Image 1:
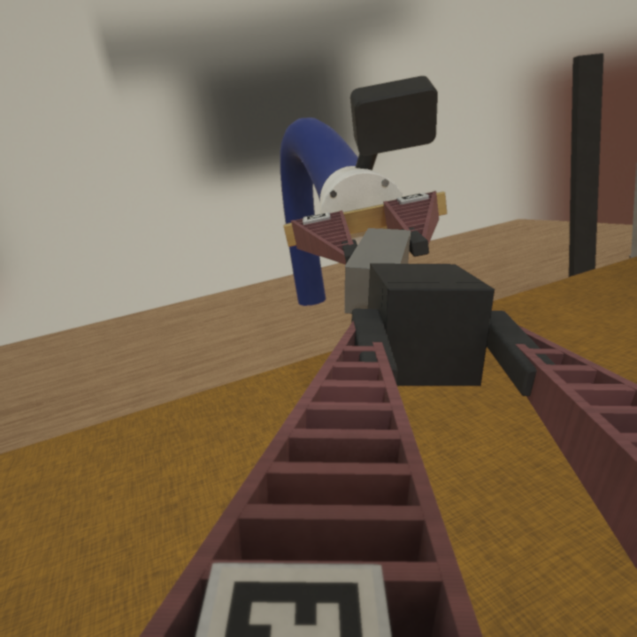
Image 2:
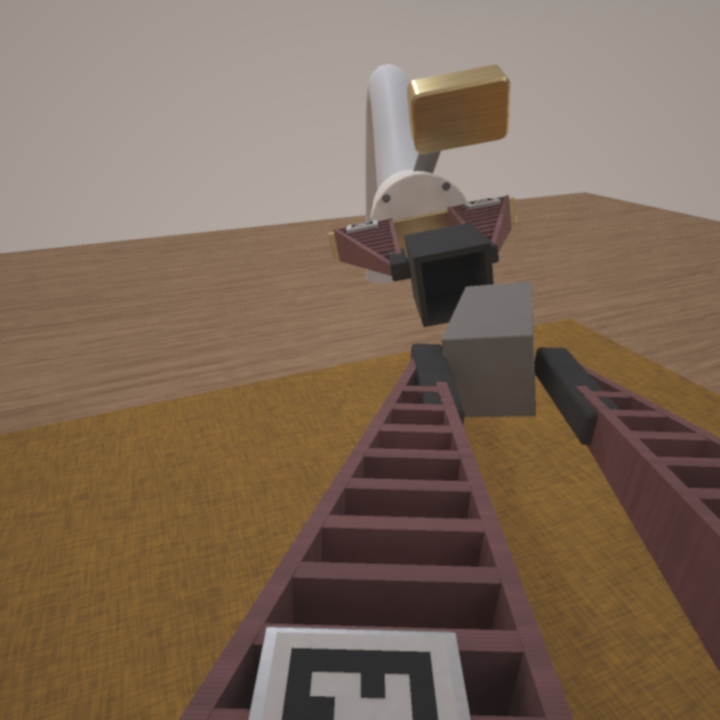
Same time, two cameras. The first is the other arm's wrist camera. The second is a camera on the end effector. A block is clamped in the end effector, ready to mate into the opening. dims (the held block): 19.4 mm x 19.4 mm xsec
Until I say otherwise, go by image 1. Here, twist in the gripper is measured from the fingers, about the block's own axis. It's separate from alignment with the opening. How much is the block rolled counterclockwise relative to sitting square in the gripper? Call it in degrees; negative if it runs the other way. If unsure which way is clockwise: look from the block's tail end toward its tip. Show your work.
Across its tip, its midline runs from [344, 290] to [396, 295]
Square in the fingers, that would run from [345, 295] to [396, 290]
So it's rolled about 11° counterclockwise
Answer: +11
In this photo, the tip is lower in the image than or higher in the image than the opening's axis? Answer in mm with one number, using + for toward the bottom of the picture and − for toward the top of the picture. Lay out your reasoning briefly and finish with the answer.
Tip at [370, 292], opening at [409, 304]
Gap along the axis ≈ 23.4 mm
Pushed straight in, it lands at [380, 312]
Its miss has a component of 7.1 px toward the bottom of the picture
Scale that way ≈ 2.98 px/mm
Offset = 7.1 / 2.98 = 2.4 mm
Answer: +2.4
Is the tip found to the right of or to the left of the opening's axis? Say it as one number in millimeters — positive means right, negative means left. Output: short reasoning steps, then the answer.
Tip at [370, 292], opening at [409, 304]
Gap along the axis ≈ 23.4 mm
Pushed straight in, it lands at [380, 312]
Its miss has a component of 28.5 px left
Scale that way ≈ 3.09 px/mm
Offset = 28.5 / 3.09 = 9.2 mm
Answer: -9.2
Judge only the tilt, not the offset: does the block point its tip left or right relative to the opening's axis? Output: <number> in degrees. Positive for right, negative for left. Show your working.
Tip at [370, 292]
50 mm back along its center line: [387, 250]
If it were straight, that would be at [355, 265]
The difference has a component of 31.1 px right
At about 2.11 px/mm, that's 31.1 / 2.11 = 14.7 mm
Its tail end leans asin(14.7 / 50) = 17° that way, so its tip points left
Answer: -17
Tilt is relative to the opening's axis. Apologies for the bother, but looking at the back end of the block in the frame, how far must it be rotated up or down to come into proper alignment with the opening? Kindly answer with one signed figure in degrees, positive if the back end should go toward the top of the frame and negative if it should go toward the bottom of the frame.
-9°
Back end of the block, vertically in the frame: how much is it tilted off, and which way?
9°, up
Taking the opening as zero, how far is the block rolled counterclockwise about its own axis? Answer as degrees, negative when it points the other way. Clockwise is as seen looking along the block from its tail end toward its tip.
-1
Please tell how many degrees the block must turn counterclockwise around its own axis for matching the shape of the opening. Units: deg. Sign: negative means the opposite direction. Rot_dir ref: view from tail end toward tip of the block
+1
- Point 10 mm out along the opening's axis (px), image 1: [402, 296]
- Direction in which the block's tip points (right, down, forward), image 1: [-0.26, 0.45, -0.85]
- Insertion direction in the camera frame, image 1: [0.03, 0.32, -0.95]
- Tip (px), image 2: [500, 314]
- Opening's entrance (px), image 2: [455, 286]
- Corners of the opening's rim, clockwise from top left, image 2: [420, 263], [484, 250], [489, 309], [428, 320]
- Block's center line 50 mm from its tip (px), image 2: [489, 376]
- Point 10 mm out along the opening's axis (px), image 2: [461, 297]
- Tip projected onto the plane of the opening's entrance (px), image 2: [482, 288]
